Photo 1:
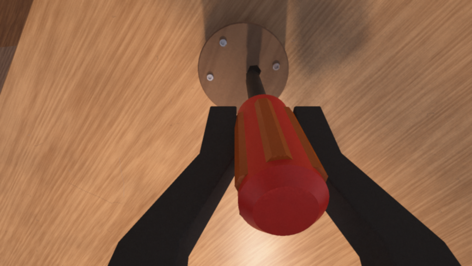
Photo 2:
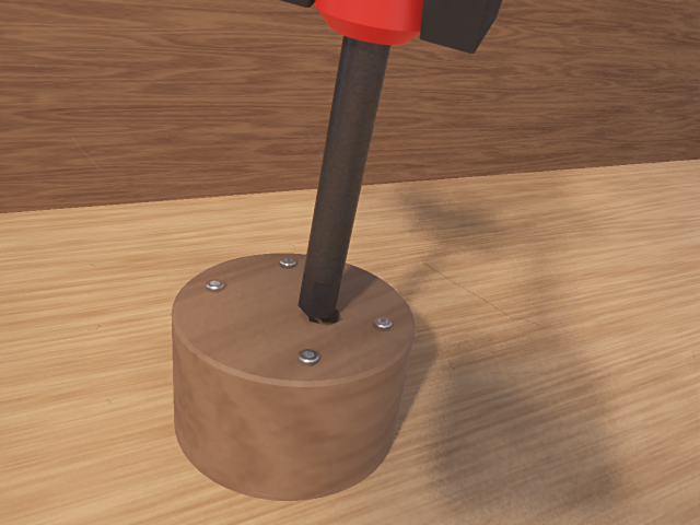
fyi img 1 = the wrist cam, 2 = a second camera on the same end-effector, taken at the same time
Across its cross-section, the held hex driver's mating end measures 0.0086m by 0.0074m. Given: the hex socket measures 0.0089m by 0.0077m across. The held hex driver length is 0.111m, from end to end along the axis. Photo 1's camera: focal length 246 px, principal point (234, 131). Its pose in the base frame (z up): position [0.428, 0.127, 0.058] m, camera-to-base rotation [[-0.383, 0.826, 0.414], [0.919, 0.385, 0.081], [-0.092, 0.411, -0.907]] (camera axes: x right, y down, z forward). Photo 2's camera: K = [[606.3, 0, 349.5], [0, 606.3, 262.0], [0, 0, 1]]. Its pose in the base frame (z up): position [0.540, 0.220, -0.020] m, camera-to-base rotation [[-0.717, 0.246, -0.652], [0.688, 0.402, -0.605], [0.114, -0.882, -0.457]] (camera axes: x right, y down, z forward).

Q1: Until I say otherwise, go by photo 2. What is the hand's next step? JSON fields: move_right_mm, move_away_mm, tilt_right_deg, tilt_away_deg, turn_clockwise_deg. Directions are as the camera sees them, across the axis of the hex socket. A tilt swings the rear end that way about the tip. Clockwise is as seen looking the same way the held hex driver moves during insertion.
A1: {"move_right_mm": 1.9, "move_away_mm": 1.8, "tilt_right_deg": -4, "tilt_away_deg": 4, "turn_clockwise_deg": 22}
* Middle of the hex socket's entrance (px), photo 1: (254, 71)
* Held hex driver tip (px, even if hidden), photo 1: (252, 76)
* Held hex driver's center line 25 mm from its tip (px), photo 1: (255, 88)
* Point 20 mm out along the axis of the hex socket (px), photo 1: (253, 78)
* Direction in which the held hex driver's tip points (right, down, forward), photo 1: [0.00, -0.45, 0.89]
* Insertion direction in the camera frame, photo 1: [0.09, -0.41, 0.91]
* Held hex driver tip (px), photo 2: (316, 309)
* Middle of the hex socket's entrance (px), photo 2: (324, 315)
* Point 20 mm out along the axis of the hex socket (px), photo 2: (332, 237)
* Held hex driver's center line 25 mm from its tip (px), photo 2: (334, 212)
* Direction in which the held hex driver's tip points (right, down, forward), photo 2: [-0.18, 0.84, 0.52]
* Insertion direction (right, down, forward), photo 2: [-0.11, 0.88, 0.46]
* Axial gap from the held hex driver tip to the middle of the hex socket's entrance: 3 mm
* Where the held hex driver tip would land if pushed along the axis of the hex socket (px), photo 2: (315, 318)
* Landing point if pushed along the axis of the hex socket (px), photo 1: (252, 75)

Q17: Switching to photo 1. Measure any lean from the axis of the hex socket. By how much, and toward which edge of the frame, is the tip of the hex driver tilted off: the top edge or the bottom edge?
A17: 3° toward the top edge

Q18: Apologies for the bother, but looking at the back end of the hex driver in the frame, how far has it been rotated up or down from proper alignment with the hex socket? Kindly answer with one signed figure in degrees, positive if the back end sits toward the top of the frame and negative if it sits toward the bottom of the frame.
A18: -3°
